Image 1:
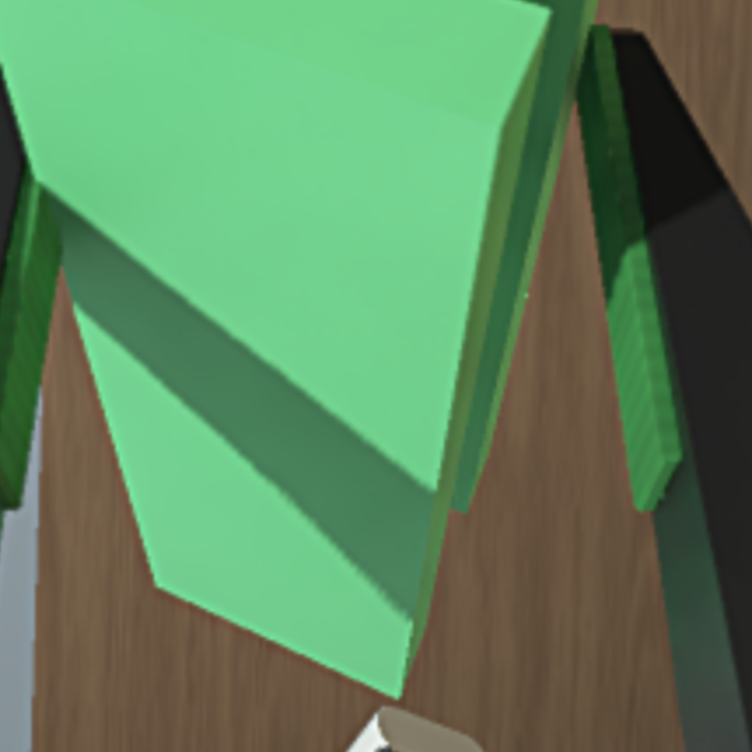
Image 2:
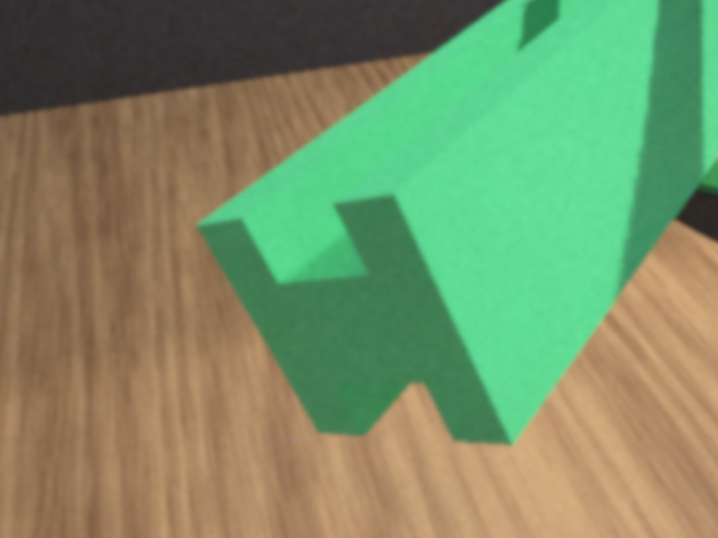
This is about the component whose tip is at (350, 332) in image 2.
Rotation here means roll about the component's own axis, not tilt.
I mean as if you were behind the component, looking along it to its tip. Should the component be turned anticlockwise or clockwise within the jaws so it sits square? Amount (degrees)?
23 degrees anticlockwise

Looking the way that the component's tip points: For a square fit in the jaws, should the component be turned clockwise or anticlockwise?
Anticlockwise

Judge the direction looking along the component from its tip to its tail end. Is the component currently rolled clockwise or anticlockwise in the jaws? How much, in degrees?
23 degrees anticlockwise
